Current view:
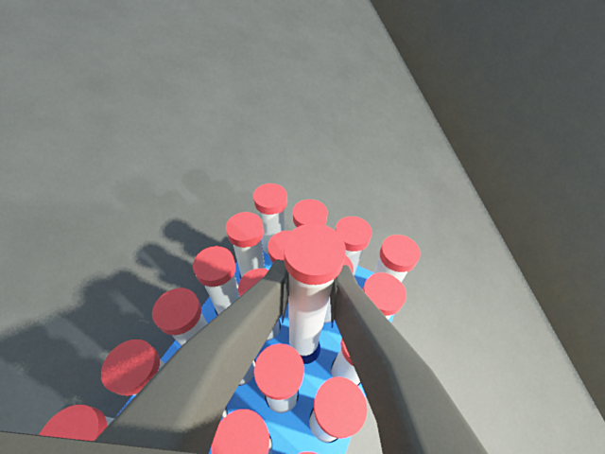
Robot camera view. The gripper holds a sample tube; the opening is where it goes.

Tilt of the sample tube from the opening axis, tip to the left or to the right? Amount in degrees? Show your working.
Tip at [303, 340]
50 mm back along its center line: [307, 312]
If it were straight, that would be at [307, 311]
The difference has a component of 0.0 px to the right
At about 1.77 px/mm, that's 0.0 / 1.77 = 0.0 mm
Its tail end leans asin(0.0 / 50) = 0° that way
So: 0°

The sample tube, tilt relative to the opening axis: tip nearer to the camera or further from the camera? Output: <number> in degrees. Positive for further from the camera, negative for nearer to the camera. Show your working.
Tip at [303, 340]
50 mm back along its center line: [307, 312]
If it were straight, that would be at [307, 311]
The difference has a component of 0.5 px nearer to the camera
At about 1.69 px/mm, that's 0.5 / 1.69 = 0.3 mm
Its tail end leans asin(0.3 / 50) = 0° that way
So: 0
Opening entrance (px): [304, 347]
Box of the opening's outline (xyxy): [289, 331, 320, 364]
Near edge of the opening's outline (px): [302, 364]
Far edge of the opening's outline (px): [306, 331]
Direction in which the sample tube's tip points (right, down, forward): [-0.03, 0.61, 0.79]
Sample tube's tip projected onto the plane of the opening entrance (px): [303, 345]
